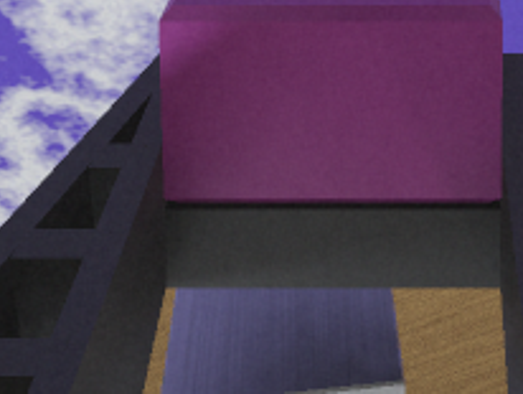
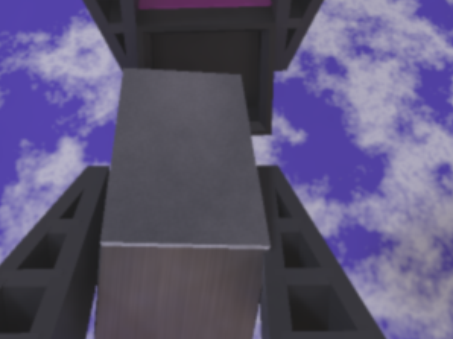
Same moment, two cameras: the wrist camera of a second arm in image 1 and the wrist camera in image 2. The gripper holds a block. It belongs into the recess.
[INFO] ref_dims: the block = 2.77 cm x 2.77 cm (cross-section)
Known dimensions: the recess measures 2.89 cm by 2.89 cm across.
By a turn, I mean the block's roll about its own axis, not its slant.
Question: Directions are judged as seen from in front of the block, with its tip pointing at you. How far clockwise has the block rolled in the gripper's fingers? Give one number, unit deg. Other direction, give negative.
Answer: -7
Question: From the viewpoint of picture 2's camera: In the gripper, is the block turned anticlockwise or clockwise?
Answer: clockwise
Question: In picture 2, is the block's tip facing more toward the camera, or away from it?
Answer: away
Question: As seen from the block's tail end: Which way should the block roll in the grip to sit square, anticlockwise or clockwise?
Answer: anticlockwise
